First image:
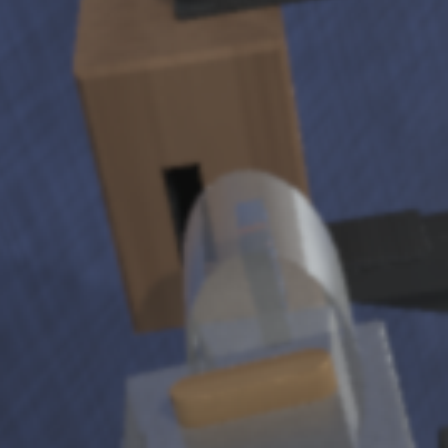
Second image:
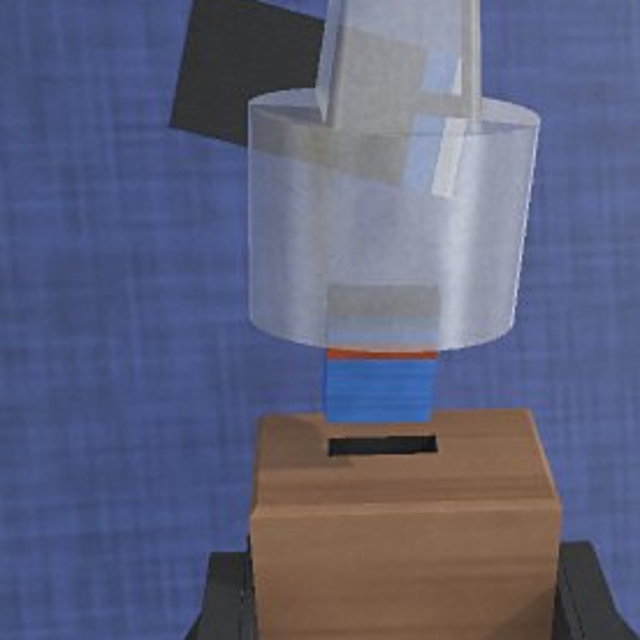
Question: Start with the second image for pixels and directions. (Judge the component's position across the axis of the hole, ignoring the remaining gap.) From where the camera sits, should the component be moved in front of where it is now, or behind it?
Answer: behind
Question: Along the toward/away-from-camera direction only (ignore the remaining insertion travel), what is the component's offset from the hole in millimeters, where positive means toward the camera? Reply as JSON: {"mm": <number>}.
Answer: {"mm": 8.1}
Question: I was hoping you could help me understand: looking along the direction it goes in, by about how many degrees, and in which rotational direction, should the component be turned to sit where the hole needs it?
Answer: 4° clockwise
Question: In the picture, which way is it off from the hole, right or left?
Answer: left
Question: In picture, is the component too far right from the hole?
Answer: No
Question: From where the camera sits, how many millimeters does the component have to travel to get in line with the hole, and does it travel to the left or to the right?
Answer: 0.7 mm, to the right
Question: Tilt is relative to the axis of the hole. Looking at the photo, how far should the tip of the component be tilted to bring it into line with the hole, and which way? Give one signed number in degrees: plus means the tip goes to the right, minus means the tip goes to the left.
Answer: 4°
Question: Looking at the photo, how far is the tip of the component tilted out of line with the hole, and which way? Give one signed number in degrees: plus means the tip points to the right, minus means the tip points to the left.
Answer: -4°
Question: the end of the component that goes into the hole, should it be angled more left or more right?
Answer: right
